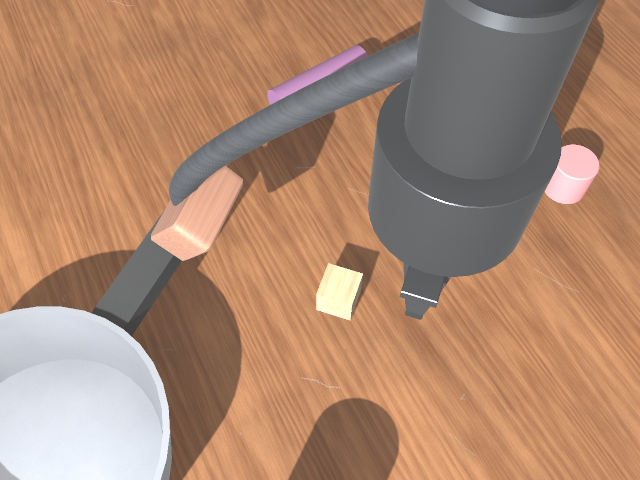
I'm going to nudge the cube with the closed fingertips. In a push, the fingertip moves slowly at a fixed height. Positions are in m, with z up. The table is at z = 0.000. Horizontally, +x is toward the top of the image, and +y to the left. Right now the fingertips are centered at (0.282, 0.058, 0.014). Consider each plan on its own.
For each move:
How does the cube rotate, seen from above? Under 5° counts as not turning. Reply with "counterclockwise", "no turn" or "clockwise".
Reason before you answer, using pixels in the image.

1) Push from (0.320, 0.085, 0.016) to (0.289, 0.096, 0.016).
Center of mass: (339, 292)
Path: (370, 249) to (355, 292)
Looking along the push, its line passes 0.010 m left of the center of mass.
Pushing on the left turns it clockwise.
Answer: clockwise

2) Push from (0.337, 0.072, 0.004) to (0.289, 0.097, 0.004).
Center of mass: (339, 292)
Path: (387, 236) to (353, 301)
Looking along the push, its line passes 0.010 m left of the center of mass.
Pushing on the left turns it clockwise.
Answer: clockwise
